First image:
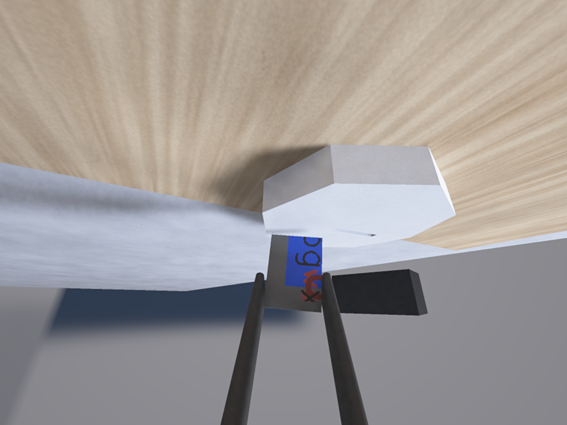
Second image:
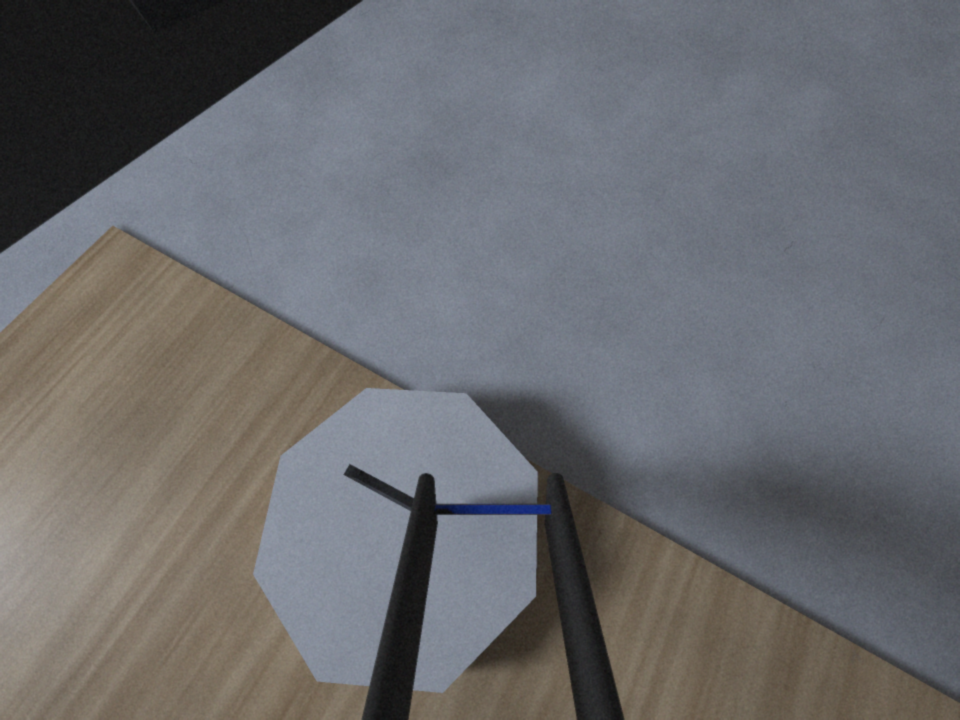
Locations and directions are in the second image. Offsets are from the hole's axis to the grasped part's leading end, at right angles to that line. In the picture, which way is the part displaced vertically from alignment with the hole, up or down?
Down
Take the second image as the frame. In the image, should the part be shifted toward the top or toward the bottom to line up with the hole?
Toward the top
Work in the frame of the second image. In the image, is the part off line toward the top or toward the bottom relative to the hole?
Toward the bottom
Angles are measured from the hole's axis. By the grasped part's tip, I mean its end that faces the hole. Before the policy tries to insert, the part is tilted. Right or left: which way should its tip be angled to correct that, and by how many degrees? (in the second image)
Right, 5 degrees
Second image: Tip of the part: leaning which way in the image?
Left
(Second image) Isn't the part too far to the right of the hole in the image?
Yes
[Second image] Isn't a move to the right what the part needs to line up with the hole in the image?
No
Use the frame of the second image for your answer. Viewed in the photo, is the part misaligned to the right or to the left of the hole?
Right
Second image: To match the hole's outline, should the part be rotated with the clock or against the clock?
with
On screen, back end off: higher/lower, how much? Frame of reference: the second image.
Lower, 2°
